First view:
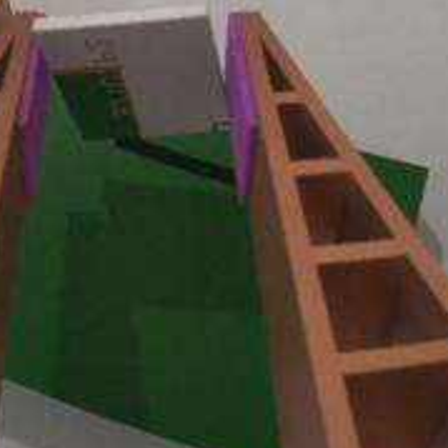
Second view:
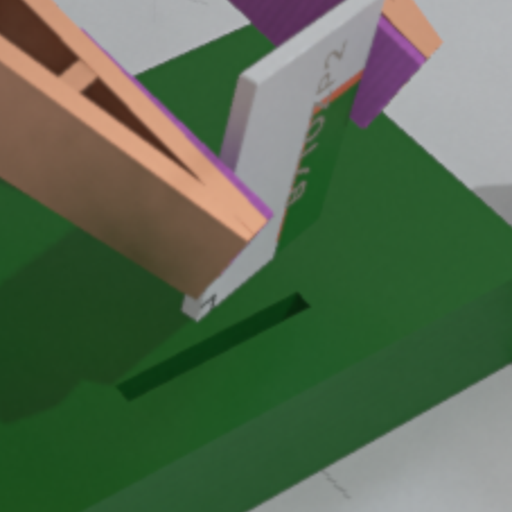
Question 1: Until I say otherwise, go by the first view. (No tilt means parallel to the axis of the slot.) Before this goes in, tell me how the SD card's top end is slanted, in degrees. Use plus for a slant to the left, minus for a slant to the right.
+11°

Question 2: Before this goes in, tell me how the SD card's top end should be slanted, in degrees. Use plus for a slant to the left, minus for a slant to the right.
-11°

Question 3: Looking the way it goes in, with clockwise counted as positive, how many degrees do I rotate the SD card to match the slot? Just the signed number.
+21

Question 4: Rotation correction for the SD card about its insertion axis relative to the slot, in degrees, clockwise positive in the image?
+21

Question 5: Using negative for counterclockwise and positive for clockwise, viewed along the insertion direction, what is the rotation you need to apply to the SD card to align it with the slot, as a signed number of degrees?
+21°

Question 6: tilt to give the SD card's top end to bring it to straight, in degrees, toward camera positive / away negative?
+8°

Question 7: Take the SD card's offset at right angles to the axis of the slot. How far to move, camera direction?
1.6 mm toward the camera.

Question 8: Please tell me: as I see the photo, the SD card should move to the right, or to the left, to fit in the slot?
To the right

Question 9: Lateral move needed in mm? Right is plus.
5.1 mm
